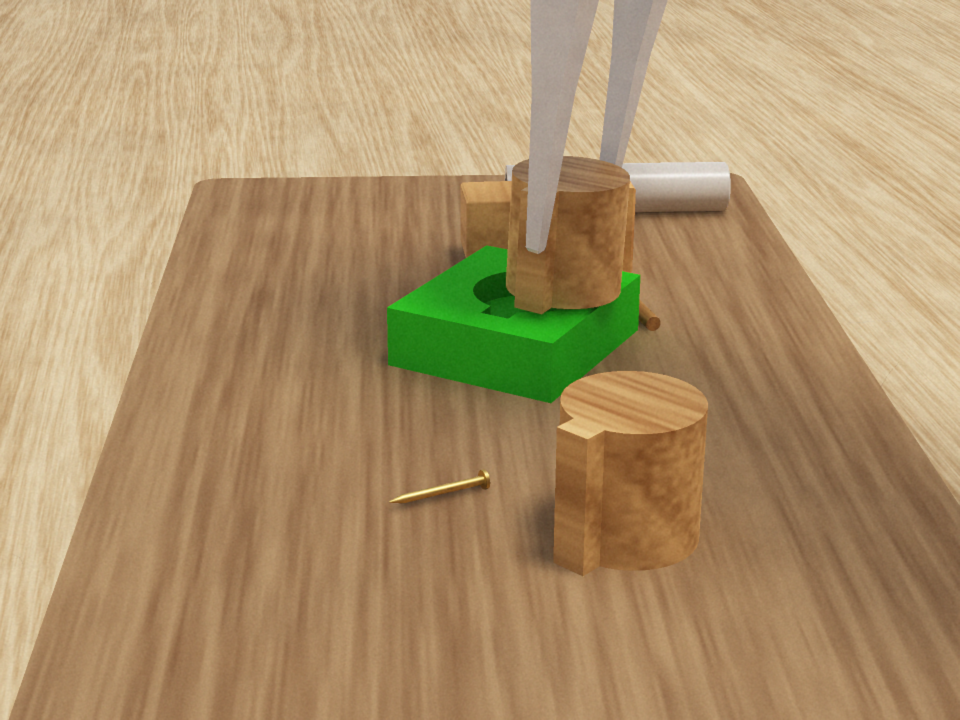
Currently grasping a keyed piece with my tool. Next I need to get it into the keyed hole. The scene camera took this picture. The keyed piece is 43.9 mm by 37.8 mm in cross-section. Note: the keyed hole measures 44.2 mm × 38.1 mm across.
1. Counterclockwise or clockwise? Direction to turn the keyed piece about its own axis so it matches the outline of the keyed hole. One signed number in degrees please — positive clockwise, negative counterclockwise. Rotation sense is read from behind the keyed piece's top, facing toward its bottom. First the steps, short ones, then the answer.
Across its bottom, its midline runs from (513, 275) to (614, 299)
Matched to the keyed hole, that would run from (512, 275) to (614, 299)
So it's rolled about 0°
Final answer: 0
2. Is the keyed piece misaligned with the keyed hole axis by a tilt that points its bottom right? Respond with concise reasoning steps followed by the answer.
Bottom at (563, 287)
30 mm back along its center line: (569, 200)
If it were straight, that would be at (565, 200)
The difference has a component of 3.8 px right
At about 3.11 px/mm, that's 3.8 / 3.11 = 1.2 mm
Its top leans asin(1.2 / 30) = 2° that way, so its bottom points left
Final answer: no
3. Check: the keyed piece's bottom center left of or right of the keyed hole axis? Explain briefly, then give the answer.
Bottom at (563, 287), keyed hole at (530, 290)
Gap along the axis ≈ 2.3 mm
Pushed straight in, it lands at (562, 293)
Its miss has a component of 32.7 px right
Scale that way ≈ 3.03 px/mm
Offset = 32.7 / 3.03 = 10.8 mm
Final answer: right
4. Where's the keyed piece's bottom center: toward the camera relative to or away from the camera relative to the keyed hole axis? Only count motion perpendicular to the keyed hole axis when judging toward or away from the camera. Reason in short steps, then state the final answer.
Bottom at (563, 287), keyed hole at (530, 290)
Gap along the axis ≈ 2.3 mm
Pushed straight in, it lands at (562, 293)
Its miss has a component of 2.4 px toward the camera
Scale that way ≈ 1.11 px/mm
Offset = 2.4 / 1.11 = 2.2 mm
Final answer: toward
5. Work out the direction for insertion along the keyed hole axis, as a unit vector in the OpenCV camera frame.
[0.00, 0.91, 0.41]
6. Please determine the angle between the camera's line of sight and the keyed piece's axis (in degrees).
69
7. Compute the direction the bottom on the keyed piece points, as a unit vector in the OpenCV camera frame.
[-0.04, 0.91, 0.41]
